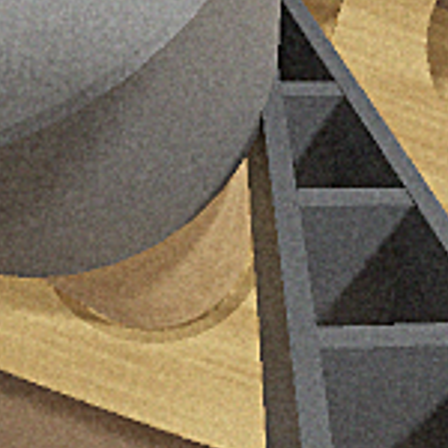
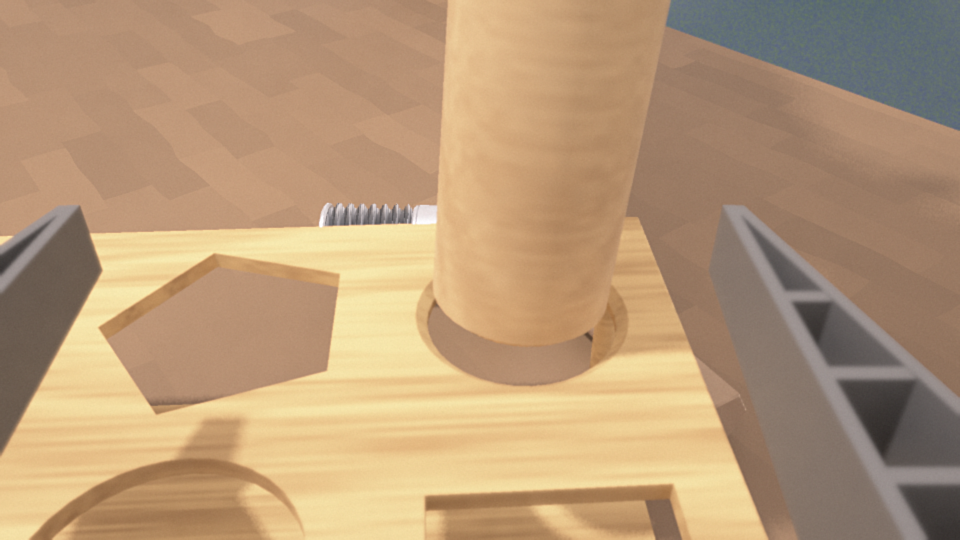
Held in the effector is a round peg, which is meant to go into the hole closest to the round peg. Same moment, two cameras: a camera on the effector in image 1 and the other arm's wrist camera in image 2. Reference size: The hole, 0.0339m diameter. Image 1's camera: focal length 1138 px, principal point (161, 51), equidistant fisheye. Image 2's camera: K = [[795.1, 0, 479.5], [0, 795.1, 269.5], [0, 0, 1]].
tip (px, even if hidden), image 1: (152, 231)
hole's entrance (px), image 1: (152, 225)
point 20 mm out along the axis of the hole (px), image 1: (151, 203)
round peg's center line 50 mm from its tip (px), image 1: (113, 166)
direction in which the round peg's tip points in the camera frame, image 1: [0.08, 0.30, 0.95]
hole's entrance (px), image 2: (521, 311)
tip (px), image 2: (518, 298)
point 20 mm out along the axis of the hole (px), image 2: (525, 217)
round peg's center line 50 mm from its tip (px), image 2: (555, 17)
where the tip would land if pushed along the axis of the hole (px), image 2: (518, 307)
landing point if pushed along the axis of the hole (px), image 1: (153, 233)

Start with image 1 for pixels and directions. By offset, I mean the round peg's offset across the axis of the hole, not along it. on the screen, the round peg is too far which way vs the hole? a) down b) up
a

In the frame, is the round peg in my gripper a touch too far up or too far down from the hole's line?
down

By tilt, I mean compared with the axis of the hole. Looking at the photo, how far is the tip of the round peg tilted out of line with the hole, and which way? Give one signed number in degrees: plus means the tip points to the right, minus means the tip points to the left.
5°

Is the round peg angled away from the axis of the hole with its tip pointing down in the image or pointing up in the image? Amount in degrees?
0°

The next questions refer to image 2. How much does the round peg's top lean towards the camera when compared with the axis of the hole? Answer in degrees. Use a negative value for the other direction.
-2

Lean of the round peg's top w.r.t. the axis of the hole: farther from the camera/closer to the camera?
farther

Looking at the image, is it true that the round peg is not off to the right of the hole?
Yes

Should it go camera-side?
Yes.
